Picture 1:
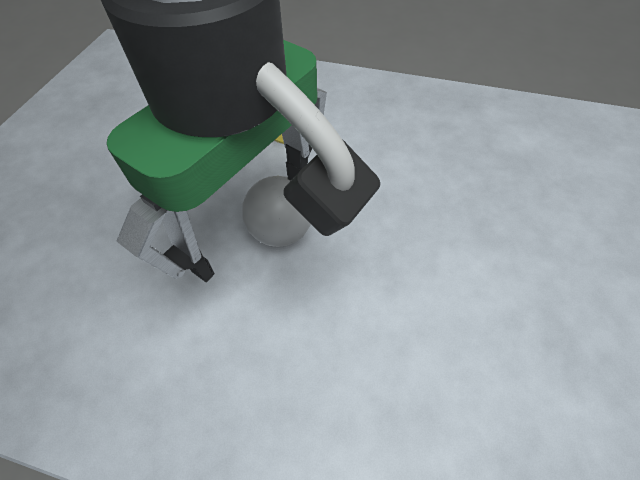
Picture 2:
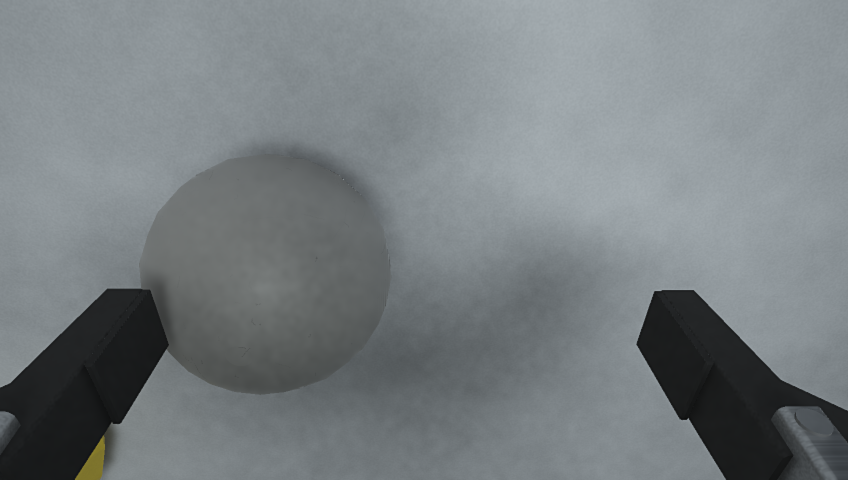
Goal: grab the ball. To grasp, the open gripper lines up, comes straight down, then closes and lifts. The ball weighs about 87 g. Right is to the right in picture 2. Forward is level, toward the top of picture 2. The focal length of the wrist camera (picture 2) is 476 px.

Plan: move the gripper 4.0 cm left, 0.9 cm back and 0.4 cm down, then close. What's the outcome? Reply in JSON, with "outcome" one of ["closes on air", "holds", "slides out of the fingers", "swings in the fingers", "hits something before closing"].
{"outcome": "slides out of the fingers"}

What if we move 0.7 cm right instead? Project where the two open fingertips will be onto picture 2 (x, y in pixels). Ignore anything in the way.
[192, 317] and [674, 317]

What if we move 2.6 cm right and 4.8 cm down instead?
[319, 210] and [659, 213]

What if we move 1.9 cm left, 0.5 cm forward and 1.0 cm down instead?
[87, 273] and [549, 274]

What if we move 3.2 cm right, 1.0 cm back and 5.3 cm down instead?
[345, 230] and [665, 232]
